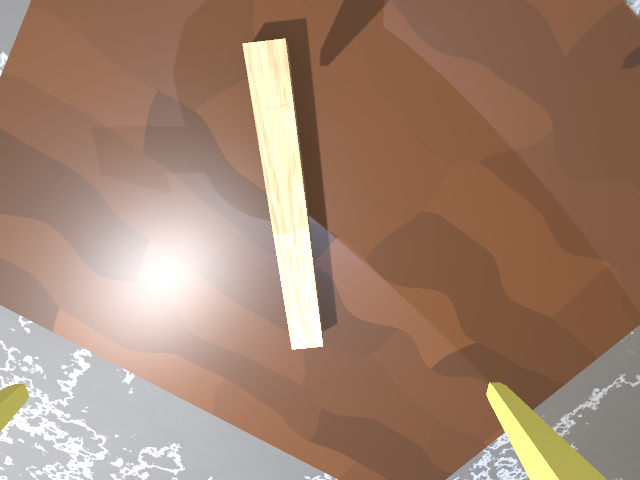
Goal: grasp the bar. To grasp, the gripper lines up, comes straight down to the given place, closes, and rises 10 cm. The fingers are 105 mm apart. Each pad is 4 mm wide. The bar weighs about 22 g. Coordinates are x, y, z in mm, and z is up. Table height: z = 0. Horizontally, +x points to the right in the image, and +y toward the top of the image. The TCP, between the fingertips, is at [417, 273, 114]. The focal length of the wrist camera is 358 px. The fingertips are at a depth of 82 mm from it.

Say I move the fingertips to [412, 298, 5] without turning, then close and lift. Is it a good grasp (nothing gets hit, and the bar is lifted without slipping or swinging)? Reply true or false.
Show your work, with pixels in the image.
Open fingertips: [169, 180] and [385, 181]
Their height above the table: 5 mm
Way in: clear.
The fingers overlap it by 8 mm from their tips.
Width at the pads: 17 mm
Once gripped, the pads press on it about 10° from head-on.
Weight: about 22 g
Center of mass: [290, 214], 17 mm horizontally from the middle of where it's gripped
The pads can hold that.
Answer: true

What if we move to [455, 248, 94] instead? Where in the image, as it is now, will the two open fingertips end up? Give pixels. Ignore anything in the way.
[226, 403] and [565, 401]

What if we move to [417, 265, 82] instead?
[110, 332] and [438, 332]

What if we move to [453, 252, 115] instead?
[198, 455] and [617, 452]

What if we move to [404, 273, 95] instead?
[33, 337] and [410, 336]

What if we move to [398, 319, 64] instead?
[44, 153] and [380, 155]

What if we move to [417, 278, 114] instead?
[20, 371] and [491, 369]
